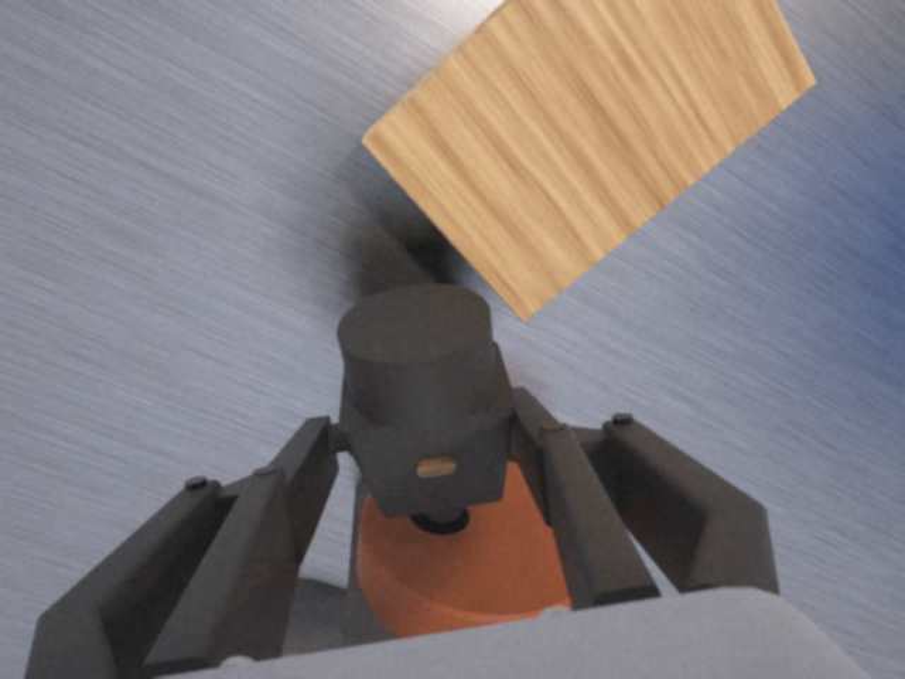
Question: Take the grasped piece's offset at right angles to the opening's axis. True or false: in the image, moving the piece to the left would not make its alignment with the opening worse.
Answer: True
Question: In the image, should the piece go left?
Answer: Yes
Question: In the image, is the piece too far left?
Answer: No
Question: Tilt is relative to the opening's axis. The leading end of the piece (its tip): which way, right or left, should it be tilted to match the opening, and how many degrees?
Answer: Left, 12°
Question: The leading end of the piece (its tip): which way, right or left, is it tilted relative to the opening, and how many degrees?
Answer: Right, 12°
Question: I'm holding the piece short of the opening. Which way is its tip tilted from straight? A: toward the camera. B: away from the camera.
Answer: B
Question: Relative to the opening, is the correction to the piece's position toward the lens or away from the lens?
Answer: Away from the lens
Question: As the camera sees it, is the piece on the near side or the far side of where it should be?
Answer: the near side
